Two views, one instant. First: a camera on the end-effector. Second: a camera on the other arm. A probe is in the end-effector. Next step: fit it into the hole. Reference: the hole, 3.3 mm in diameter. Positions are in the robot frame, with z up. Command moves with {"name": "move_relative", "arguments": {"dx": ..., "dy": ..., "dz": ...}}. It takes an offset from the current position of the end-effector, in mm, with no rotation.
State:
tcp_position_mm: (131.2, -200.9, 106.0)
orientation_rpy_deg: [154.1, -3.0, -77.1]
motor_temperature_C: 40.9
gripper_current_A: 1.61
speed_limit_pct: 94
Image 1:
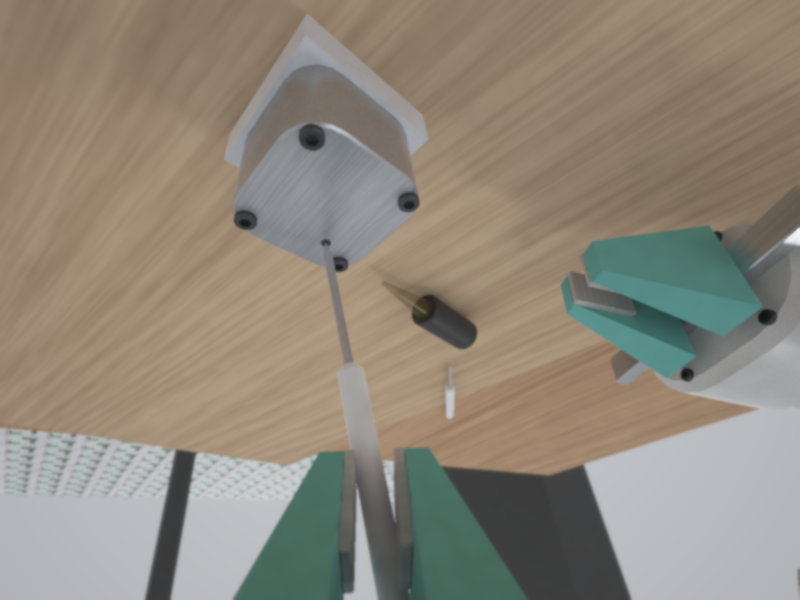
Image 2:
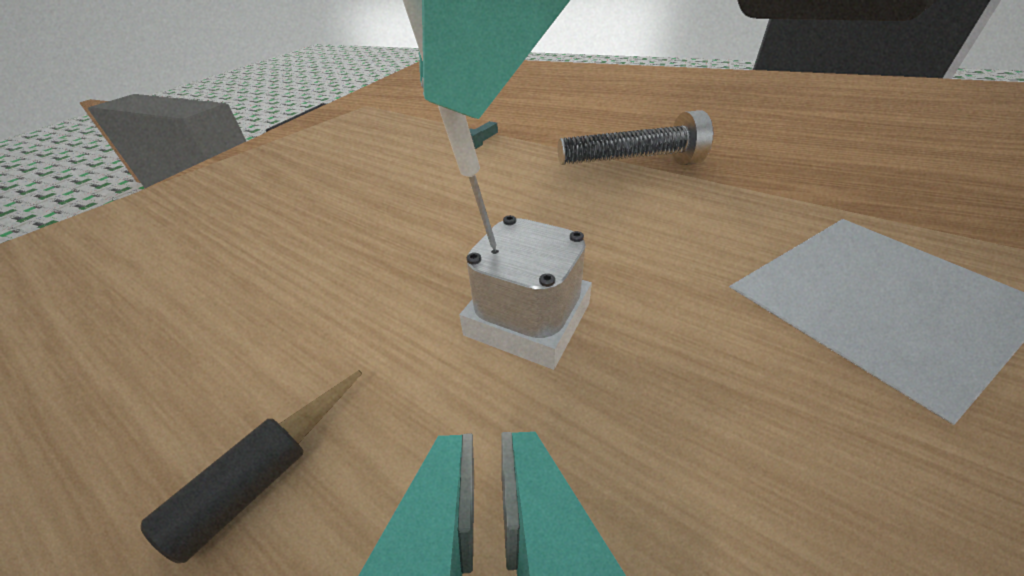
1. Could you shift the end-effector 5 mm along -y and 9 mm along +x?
{"name": "move_relative", "arguments": {"dx": 9.0, "dy": -5.0, "dz": 0.0}}
